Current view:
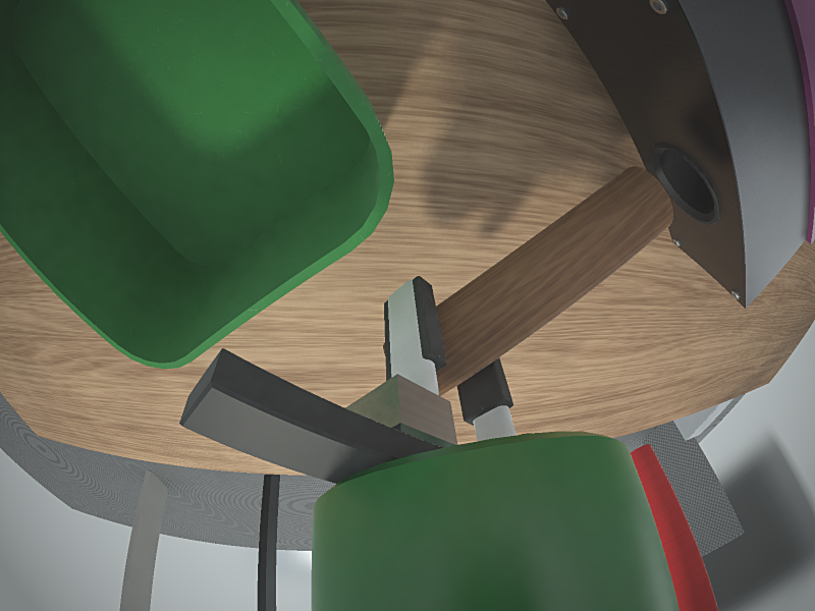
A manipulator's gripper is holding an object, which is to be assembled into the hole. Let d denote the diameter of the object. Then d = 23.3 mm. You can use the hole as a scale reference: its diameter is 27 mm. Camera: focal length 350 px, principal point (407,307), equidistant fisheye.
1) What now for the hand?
Swing the object's tail end 3° toward the bottom of the picture and 14° further from the camera, pivoting on its tip. Move the object 5 mm toward the bottom of the picture and 4 mm further from the camera. Then push it straight in.

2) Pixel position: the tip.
(647,198)

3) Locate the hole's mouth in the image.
(682,185)

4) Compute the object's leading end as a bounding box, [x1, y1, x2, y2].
[622, 166, 673, 228]

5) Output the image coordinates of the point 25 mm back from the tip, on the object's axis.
(595,238)

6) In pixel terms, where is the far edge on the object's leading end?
(635,209)

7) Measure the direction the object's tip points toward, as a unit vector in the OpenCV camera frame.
[0.80, -0.57, -0.16]

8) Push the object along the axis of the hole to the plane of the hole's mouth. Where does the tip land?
(676,170)

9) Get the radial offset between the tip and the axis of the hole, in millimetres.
6

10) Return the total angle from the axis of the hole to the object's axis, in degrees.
14
